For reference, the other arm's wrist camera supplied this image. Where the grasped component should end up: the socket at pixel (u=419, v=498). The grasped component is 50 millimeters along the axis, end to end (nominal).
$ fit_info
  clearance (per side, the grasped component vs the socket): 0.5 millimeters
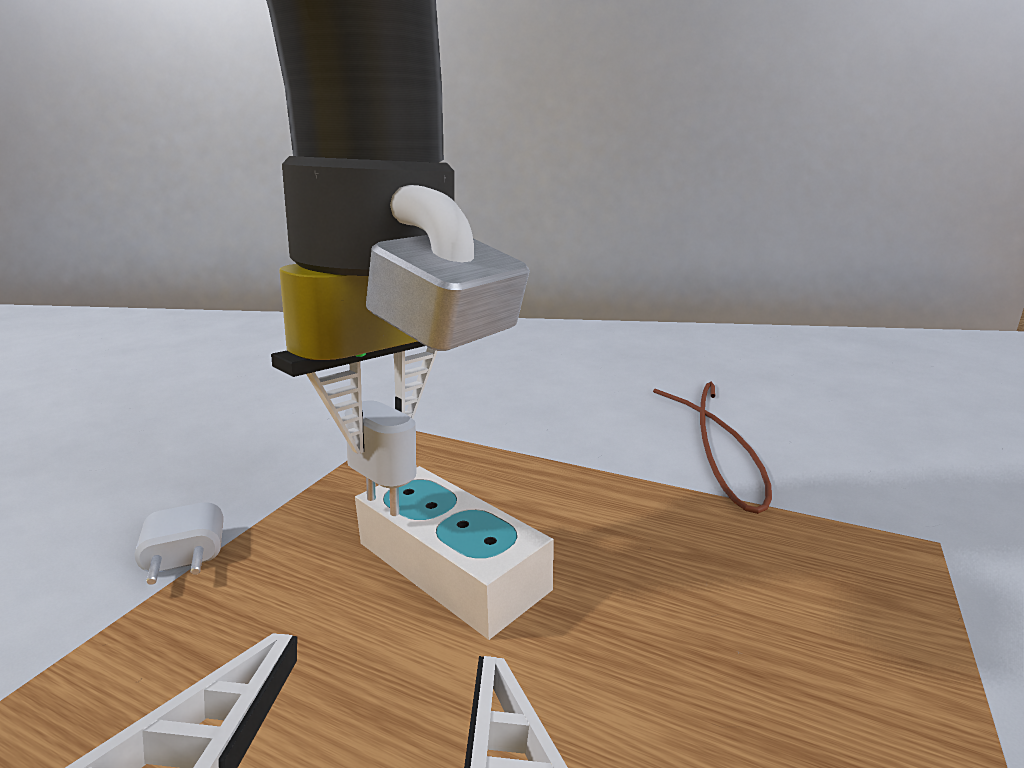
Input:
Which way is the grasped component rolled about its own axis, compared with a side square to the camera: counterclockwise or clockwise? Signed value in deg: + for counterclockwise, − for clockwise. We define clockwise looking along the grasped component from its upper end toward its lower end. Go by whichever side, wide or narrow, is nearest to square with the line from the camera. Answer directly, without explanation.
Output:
35

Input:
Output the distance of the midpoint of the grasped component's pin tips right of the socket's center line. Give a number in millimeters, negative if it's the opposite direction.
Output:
-18.6

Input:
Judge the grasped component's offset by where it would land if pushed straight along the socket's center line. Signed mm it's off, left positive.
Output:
18.6 mm

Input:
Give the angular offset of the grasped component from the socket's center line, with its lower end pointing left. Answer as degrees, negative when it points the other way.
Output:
4

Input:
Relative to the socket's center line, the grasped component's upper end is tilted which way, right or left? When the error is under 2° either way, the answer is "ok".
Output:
right

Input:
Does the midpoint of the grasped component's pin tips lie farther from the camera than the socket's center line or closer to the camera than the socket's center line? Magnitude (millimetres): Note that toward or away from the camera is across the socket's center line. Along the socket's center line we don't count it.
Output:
13.4 mm closer

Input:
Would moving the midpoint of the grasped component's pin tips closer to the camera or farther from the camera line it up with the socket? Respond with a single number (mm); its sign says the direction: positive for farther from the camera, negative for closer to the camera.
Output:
13.4
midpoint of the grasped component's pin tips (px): (382, 506)
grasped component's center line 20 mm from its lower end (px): (381, 470)
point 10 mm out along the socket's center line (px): (418, 481)
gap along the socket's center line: 6.5 mm
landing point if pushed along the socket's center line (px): (384, 517)
